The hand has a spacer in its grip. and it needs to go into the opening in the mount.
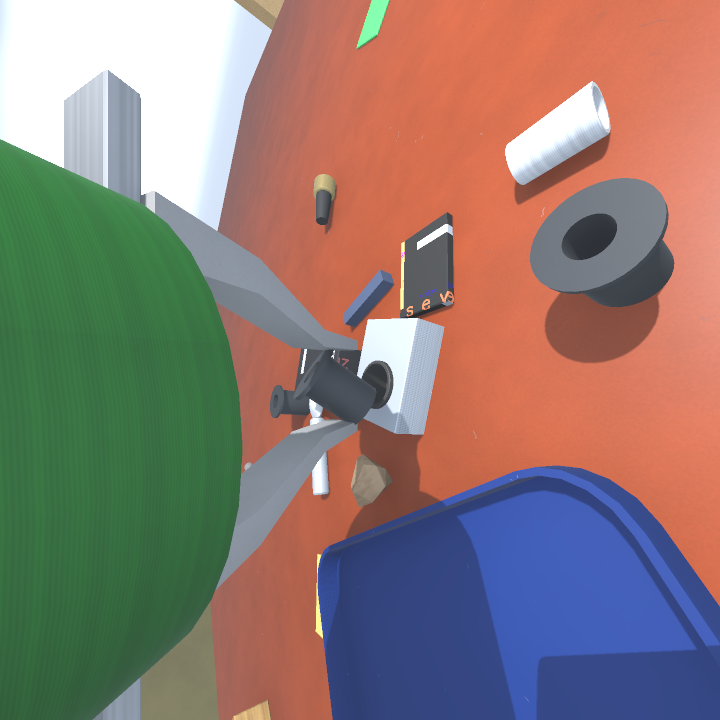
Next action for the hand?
Tilt the spacer's rear end 26 degrees toward the bottom of the picture and 14 degrees toward the viewer, pivoting on its leading end. Move the spacer 11.9 mm toward the top of the picture and 7.0 mm away from the viewer. Then guide it straight in.
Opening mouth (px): (373,384)
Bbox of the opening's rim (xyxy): [361, 363, 387, 405]
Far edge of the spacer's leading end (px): (354,406)
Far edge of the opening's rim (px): (361,383)
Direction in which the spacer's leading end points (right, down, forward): [0.79, 0.56, 0.25]
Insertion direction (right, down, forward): [0.82, 0.15, 0.54]
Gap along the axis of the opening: 10.7 mm
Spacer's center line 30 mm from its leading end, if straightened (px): (306,401)
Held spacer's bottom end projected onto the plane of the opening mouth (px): (379,407)
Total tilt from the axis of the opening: 29 degrees
